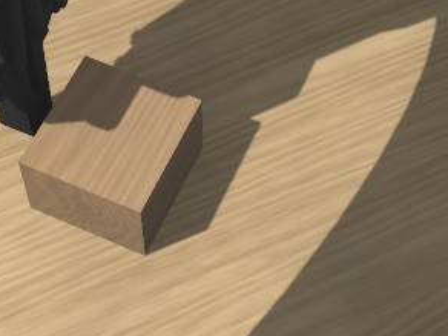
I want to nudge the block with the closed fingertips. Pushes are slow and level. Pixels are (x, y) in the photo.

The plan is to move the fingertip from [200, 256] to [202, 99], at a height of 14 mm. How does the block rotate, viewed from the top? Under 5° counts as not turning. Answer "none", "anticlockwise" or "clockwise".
anticlockwise
